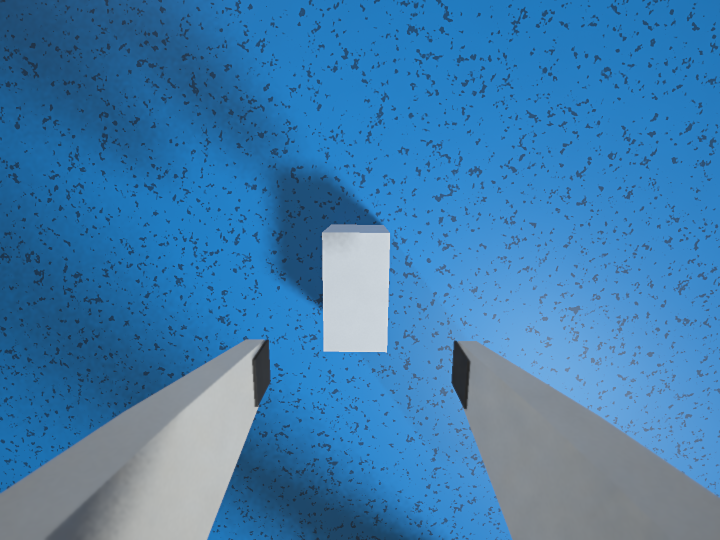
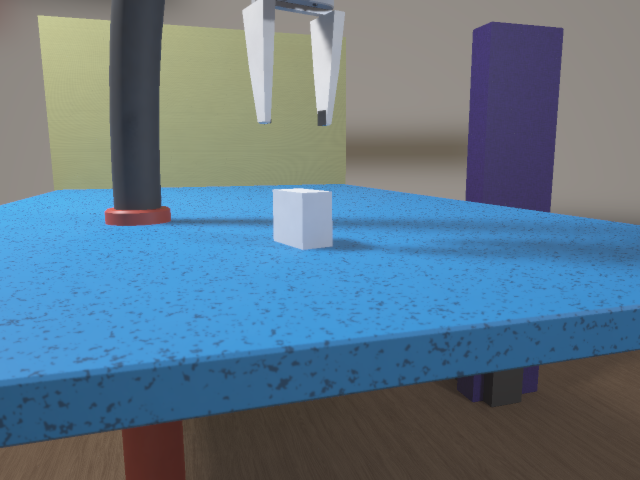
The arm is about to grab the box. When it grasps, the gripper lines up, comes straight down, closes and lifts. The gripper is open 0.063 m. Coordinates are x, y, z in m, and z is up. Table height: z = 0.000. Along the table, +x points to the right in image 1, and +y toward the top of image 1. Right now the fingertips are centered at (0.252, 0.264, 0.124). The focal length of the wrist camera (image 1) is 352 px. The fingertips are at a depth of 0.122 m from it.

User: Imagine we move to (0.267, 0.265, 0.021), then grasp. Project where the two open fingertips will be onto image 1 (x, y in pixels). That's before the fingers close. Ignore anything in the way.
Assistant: (335, 286) and (435, 286)

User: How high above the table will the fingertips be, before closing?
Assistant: 0.021 m

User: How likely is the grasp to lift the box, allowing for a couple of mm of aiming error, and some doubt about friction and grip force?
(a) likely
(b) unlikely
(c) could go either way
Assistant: b

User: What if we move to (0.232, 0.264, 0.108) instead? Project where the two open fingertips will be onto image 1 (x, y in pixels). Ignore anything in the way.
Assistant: (229, 342) and (390, 343)

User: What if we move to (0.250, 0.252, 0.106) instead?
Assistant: (279, 368) and (435, 369)

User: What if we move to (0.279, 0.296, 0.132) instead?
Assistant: (347, 276) and (553, 278)
